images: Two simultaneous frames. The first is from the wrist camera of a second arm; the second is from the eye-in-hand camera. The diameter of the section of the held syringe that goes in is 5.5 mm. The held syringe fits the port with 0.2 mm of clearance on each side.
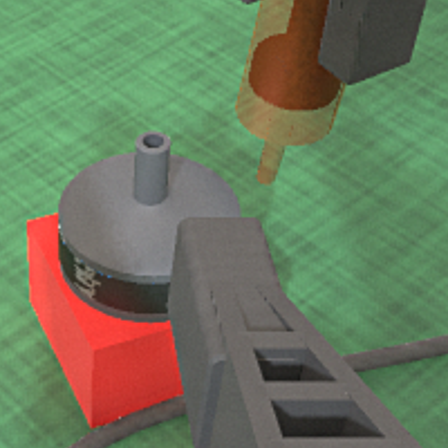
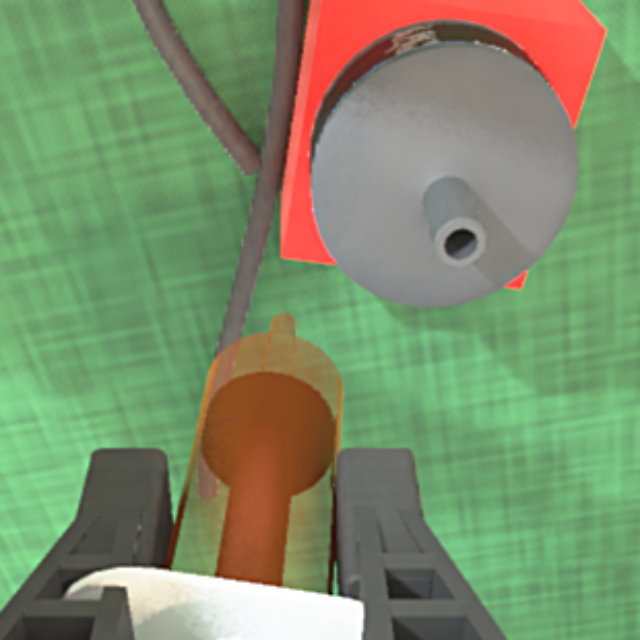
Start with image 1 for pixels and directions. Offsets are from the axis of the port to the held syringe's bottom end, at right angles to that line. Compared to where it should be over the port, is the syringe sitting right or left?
right

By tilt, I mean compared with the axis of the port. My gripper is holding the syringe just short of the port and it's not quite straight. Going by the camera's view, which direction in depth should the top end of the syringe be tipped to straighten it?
Away from the camera

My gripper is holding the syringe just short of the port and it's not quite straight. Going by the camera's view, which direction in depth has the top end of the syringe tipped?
Toward the camera

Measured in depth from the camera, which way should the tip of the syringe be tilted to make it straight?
Toward the camera

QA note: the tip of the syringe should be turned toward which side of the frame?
Right

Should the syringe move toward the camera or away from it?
away
